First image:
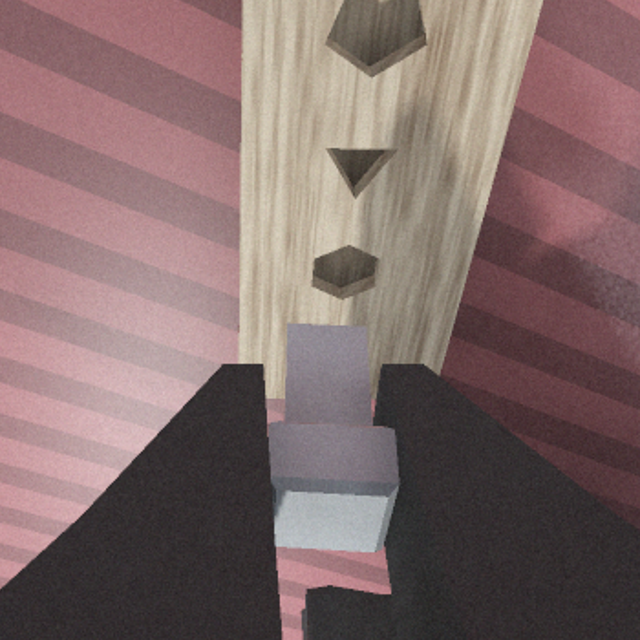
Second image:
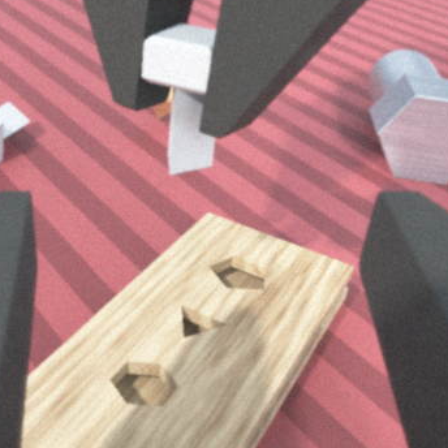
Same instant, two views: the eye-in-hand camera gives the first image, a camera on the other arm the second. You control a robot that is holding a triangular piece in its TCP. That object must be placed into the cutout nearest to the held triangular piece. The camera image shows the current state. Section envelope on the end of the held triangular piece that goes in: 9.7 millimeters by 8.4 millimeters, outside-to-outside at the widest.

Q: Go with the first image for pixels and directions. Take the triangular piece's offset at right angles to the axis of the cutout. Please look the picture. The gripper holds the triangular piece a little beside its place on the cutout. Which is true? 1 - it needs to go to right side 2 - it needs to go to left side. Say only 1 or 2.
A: 1

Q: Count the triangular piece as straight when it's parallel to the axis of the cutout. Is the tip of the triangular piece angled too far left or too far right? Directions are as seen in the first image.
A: Too far right

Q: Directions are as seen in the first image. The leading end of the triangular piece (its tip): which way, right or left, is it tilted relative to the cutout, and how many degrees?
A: Right, 3.1°

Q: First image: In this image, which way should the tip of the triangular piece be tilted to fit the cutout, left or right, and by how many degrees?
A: Left, 3.1 degrees
